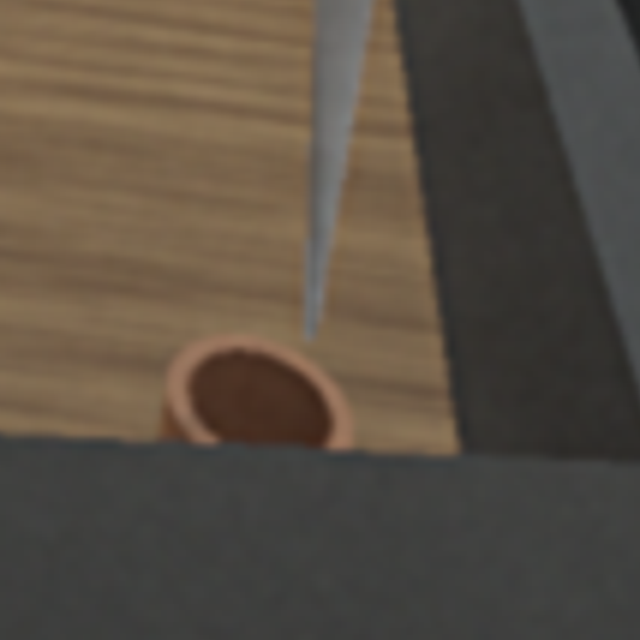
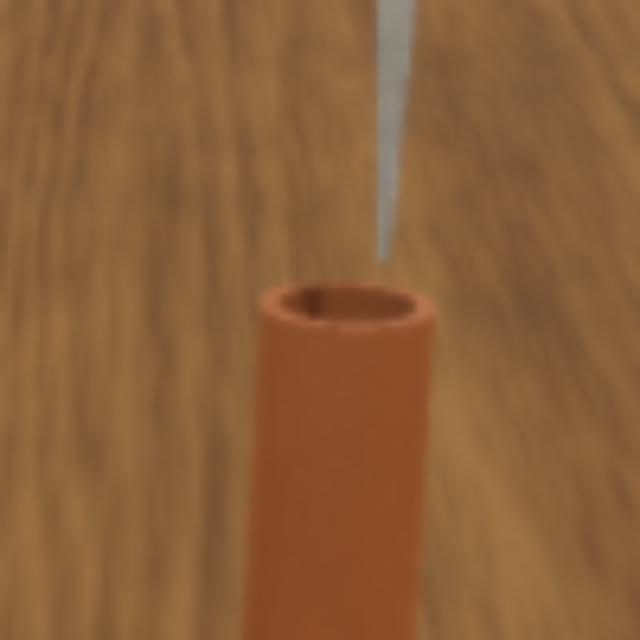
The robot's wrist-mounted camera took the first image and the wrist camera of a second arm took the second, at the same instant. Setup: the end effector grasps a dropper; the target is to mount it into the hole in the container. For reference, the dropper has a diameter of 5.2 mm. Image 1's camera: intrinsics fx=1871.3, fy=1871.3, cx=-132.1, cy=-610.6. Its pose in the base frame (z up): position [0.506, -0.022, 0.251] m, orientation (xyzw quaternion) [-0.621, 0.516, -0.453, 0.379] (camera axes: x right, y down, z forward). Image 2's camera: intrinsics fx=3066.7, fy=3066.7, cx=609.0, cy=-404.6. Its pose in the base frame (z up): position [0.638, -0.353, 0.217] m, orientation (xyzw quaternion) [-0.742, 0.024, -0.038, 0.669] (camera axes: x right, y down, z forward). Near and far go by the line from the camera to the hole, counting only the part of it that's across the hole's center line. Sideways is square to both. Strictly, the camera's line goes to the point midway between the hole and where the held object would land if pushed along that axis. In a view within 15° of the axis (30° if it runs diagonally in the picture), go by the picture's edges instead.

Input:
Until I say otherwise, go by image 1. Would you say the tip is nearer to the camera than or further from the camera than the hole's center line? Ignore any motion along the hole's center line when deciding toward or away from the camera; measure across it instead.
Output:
further
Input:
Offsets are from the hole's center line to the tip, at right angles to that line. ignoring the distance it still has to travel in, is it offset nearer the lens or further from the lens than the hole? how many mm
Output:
further from the lens, 4.0 mm
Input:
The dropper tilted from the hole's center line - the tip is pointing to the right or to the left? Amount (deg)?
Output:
right, 5°
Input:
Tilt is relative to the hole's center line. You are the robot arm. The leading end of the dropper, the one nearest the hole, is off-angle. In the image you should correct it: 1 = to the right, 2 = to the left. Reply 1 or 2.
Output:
2
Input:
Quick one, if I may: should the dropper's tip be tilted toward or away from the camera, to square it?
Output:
Toward
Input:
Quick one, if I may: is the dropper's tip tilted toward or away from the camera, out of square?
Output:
Away
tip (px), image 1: (309, 335)
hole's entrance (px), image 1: (259, 404)
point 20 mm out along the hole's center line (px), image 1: (298, 215)
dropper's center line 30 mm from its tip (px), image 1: (338, 46)
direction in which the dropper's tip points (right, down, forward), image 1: [-0.02, 0.96, 0.27]
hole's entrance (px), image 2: (347, 304)
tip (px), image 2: (383, 259)
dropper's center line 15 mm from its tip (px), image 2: (391, 96)
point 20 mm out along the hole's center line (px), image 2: (360, 92)
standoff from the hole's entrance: 5.4 mm
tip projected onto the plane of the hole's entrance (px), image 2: (380, 317)
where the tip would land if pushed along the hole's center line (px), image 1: (299, 384)
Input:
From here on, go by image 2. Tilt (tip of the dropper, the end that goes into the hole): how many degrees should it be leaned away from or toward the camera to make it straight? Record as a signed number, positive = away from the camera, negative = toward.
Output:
5°
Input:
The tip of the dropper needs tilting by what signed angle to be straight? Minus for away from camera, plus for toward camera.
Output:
-5°
